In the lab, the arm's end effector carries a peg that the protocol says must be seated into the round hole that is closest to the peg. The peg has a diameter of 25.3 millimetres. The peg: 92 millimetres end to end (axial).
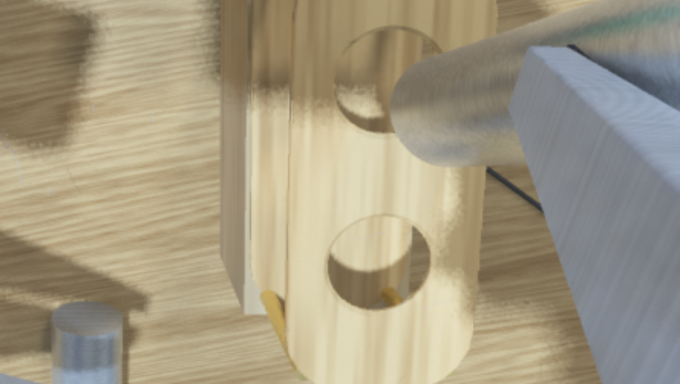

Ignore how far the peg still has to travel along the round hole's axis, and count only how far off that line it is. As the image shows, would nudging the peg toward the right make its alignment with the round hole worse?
Yes
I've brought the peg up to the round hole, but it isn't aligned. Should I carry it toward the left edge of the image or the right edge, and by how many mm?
The left edge, 7.5 mm
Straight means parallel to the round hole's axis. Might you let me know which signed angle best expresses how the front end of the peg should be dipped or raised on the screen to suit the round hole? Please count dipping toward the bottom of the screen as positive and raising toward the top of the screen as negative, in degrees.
-21°
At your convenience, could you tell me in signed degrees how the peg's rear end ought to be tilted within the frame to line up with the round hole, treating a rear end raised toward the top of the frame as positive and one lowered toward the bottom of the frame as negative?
-21°
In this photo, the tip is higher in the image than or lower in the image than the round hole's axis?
lower
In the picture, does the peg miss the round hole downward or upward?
It misses downward in the picture.
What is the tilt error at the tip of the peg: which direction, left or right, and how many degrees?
Left, 2°
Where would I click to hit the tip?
(446, 111)
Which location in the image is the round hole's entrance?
(389, 83)
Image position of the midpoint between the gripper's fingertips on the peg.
(647, 80)
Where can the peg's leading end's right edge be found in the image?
(502, 112)
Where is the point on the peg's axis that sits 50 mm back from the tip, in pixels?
(582, 84)
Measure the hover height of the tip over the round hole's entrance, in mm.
15.1 mm
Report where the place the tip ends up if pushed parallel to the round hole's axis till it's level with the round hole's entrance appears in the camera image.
(419, 94)
